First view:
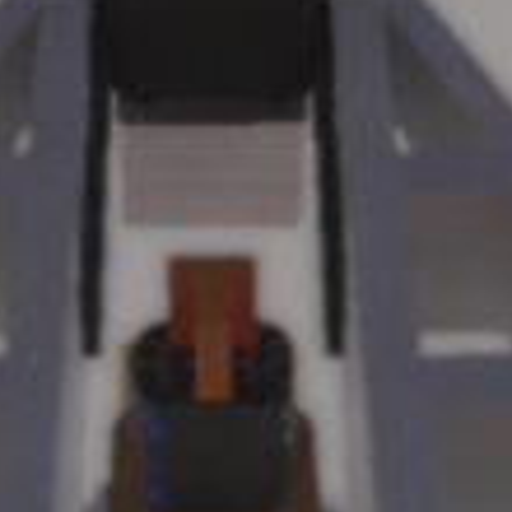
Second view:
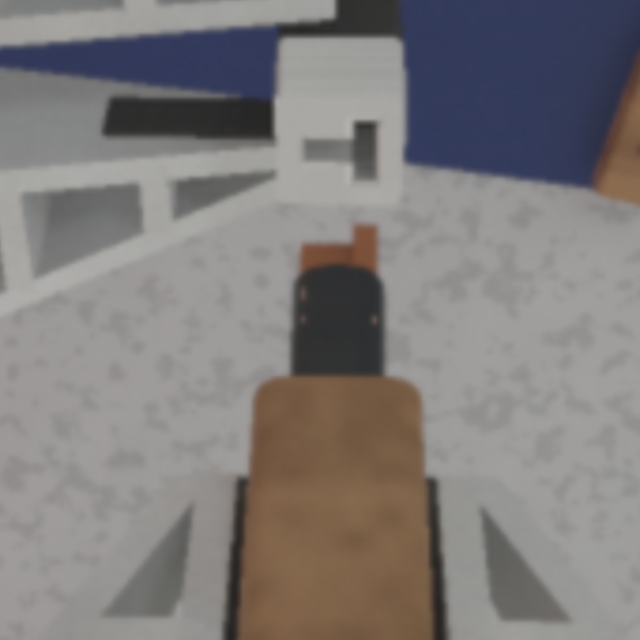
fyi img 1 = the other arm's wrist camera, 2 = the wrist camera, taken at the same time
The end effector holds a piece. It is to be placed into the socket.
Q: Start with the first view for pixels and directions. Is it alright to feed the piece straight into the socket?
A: Yes. It's lined up and straight, so push it straight in.
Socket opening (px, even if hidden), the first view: x=211, y=155
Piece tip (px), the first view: x=212, y=289
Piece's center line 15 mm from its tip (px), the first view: x=213, y=423
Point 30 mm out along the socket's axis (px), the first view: x=213, y=441
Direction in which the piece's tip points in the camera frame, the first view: [-0.01, -0.70, -0.72]
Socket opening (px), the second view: x=339, y=152
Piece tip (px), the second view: x=338, y=252
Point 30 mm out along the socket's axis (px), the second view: x=337, y=413
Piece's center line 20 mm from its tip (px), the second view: x=337, y=443
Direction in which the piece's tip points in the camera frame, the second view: [0.02, -0.69, 0.73]
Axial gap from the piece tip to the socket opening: 13 mm
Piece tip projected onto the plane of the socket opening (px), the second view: x=339, y=152
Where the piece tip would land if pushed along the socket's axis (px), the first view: x=211, y=155
